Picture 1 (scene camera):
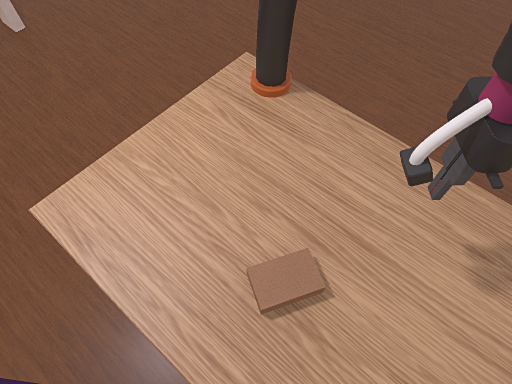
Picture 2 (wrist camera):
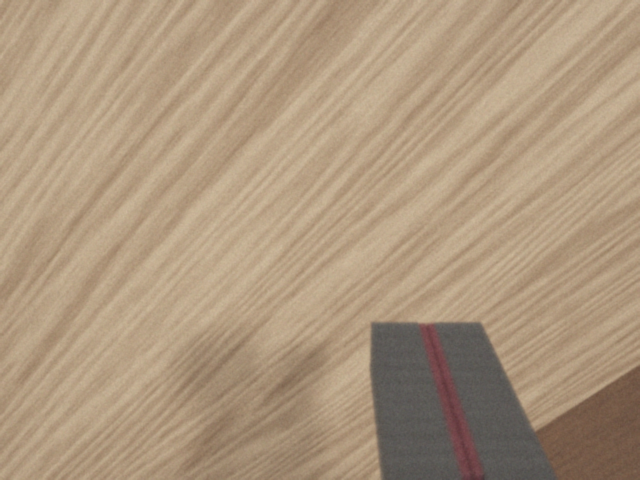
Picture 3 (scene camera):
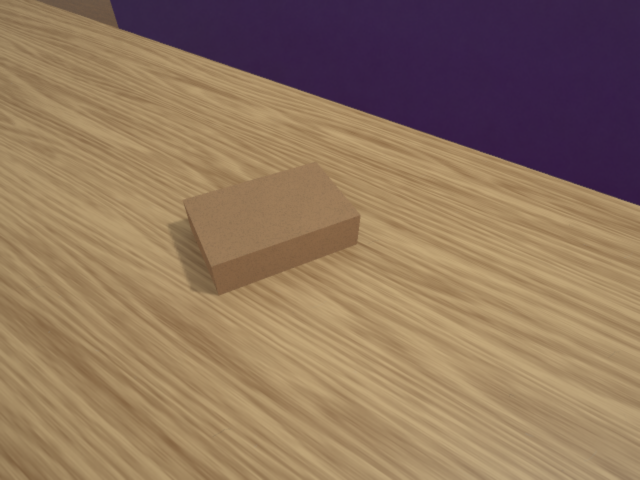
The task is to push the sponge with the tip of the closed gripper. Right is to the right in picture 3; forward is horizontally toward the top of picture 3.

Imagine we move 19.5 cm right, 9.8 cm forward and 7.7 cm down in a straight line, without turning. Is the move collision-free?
Yes.
